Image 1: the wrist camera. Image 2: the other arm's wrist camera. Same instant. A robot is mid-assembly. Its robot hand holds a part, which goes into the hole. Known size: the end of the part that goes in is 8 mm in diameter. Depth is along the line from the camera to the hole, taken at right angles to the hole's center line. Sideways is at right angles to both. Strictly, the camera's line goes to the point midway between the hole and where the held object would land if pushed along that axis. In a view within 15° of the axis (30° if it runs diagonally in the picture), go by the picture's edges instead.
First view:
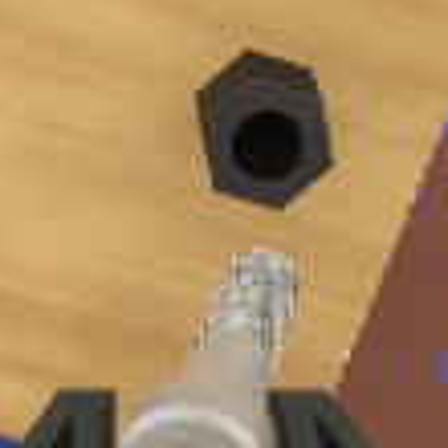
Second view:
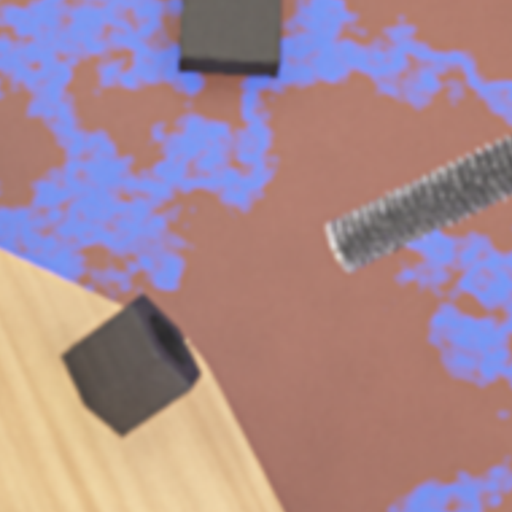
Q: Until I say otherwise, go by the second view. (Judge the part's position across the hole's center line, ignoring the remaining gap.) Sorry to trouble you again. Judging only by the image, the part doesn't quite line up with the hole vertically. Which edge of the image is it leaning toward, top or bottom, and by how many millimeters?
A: Bottom, 3 mm

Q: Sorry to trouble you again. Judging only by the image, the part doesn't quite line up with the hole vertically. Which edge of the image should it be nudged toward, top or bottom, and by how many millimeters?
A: Top, 3 mm

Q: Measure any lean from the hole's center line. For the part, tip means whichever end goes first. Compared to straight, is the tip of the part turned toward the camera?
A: No

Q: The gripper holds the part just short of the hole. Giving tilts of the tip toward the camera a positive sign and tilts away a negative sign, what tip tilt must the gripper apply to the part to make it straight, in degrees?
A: +7.5°

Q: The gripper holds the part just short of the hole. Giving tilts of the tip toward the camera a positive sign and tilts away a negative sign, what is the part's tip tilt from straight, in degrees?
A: -7.5°

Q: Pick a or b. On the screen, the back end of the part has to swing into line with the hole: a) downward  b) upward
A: b

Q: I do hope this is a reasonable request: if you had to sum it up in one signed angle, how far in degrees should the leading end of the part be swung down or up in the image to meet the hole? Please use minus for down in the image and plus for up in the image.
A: -9.3°

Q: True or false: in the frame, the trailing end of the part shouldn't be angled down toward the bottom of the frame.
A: True

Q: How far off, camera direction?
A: 7 mm too far from the camera.

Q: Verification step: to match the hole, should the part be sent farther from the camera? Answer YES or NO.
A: NO

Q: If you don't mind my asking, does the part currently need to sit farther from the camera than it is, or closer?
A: closer
